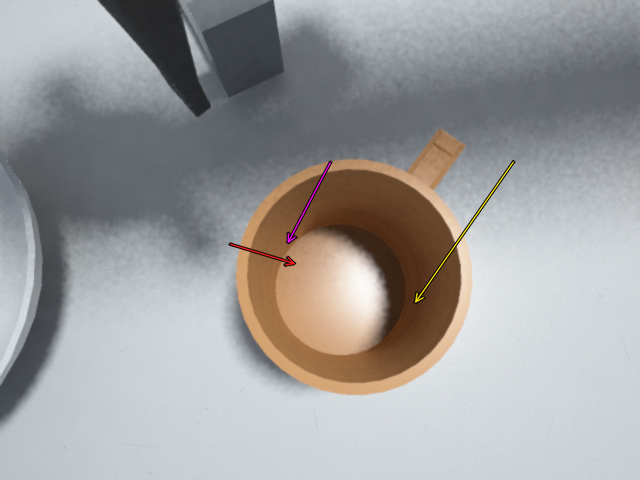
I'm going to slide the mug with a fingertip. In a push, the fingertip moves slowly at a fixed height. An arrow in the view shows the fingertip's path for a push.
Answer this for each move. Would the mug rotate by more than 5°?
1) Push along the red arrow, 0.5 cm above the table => No
